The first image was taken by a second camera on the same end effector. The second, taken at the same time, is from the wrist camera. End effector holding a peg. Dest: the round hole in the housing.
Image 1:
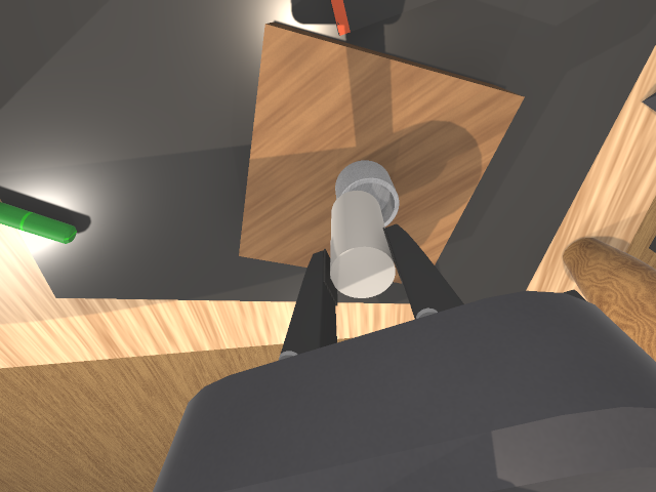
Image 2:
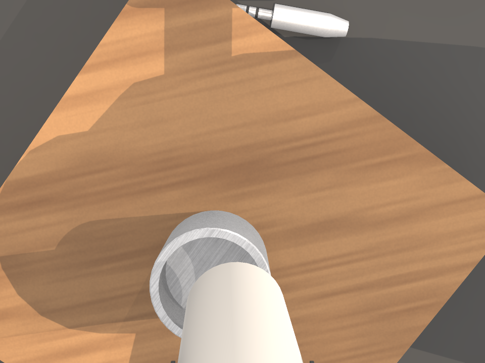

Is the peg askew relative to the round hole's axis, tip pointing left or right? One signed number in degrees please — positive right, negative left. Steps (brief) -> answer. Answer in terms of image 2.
Tip at (235, 309)
20 mm back along its center line: (238, 345)
If it were straight, that would be at (234, 341)
The difference has a component of 3.6 px right
At about 4.43 px/mm, that's 3.6 / 4.43 = 0.8 mm
Its tail end leans asin(0.8 / 20) = 2° that way, so its tip points left
Final answer: -2

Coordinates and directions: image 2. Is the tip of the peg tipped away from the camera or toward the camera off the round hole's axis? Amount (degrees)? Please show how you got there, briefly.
Tip at (235, 309)
20 mm back along its center line: (238, 345)
If it were straight, that would be at (234, 341)
The difference has a component of 3.7 px away from the camera
At about 4.22 px/mm, that's 3.7 / 4.22 = 0.9 mm
Its tail end leans asin(0.9 / 20) = 3° that way, so its tip points toward the camera
Final answer: Toward, 3 degrees

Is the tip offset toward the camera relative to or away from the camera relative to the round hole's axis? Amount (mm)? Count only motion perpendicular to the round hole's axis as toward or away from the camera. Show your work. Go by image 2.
Image 2: tip at (235, 309), round hole at (210, 288)
Image 1: tip at (355, 213), round hole at (368, 207)
Let g be the gap along the axis, d the offset away from image 2's camera, and s the offset to the right in image 2
s ≈ 7.1 mm
In image 2 it looks 4.4 mm out along the axis: 0.33 g + 0.94 d - 0.07 s = 4.4
In image 1 it looks 1.2 mm out along the axis: 0.49 g - 0.87 d = 1.2
Solving: g = 7.2 mm, d = 2.7 mm
Final answer: Away, 2.7 mm
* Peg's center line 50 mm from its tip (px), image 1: (362, 270)
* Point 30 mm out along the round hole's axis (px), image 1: (376, 237)
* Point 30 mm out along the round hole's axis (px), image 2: (203, 332)
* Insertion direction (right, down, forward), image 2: [-0.01, -0.13, 0.99]
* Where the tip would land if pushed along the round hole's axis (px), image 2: (235, 299)
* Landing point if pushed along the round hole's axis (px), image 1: (354, 206)
